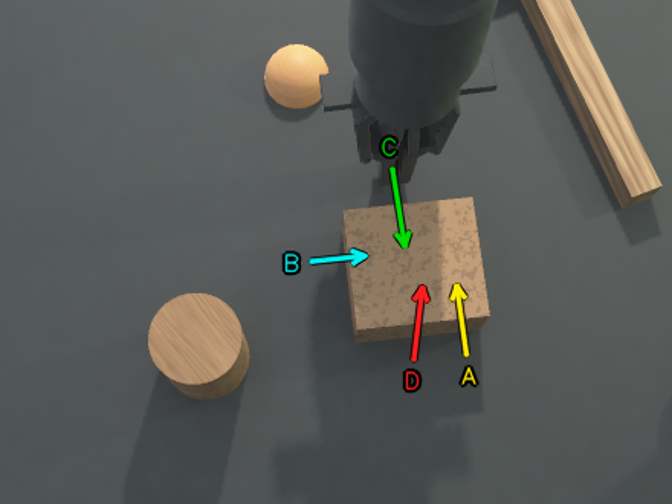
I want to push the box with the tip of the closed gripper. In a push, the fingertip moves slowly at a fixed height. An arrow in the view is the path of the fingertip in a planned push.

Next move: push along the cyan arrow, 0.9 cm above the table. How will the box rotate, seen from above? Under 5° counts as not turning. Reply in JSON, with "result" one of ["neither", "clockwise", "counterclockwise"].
{"result": "clockwise"}

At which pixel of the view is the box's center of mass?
[412, 271]
